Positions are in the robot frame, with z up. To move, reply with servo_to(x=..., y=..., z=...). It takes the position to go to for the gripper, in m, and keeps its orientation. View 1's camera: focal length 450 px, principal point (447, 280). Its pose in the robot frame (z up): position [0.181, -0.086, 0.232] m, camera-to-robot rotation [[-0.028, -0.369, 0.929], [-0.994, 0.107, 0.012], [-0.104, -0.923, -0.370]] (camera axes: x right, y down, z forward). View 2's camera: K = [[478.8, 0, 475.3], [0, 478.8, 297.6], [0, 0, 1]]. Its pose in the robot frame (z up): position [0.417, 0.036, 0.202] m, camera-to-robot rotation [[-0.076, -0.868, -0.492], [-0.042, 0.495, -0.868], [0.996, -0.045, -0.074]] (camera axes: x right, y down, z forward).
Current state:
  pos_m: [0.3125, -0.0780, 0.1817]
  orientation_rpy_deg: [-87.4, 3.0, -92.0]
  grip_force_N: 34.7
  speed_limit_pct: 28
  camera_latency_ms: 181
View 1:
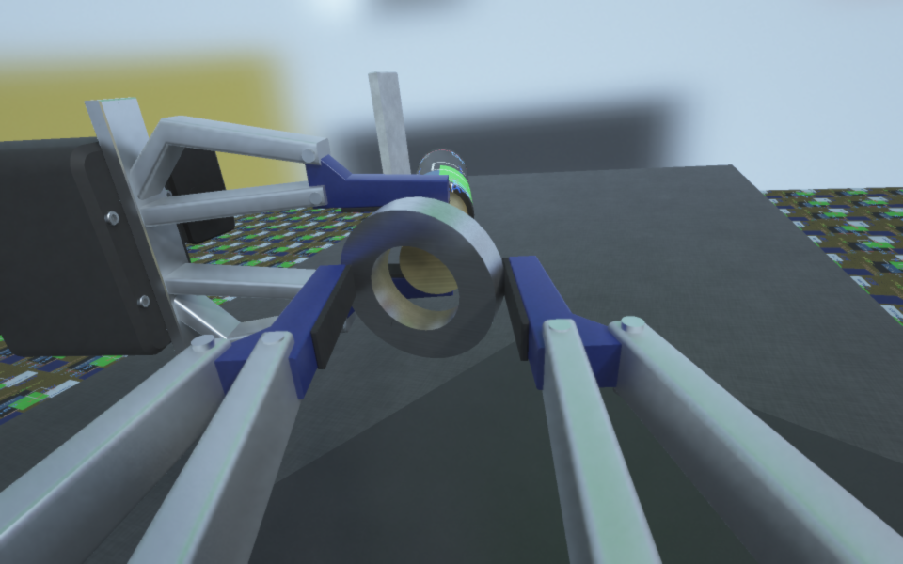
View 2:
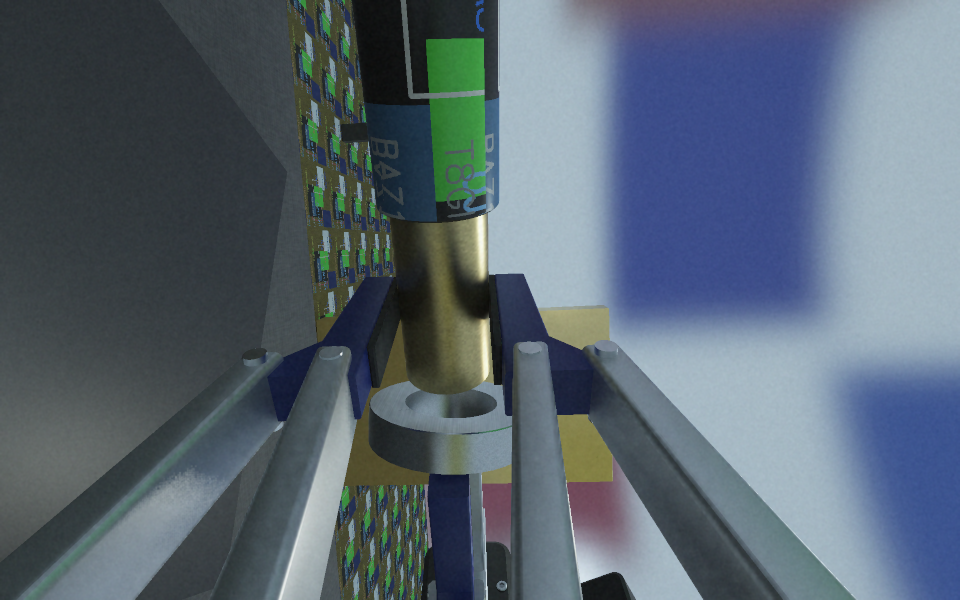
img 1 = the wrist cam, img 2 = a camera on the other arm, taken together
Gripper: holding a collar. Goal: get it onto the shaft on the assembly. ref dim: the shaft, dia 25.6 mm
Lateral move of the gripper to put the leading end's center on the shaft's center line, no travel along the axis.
servo_to(x=0.3125, y=-0.0802, z=0.1810)
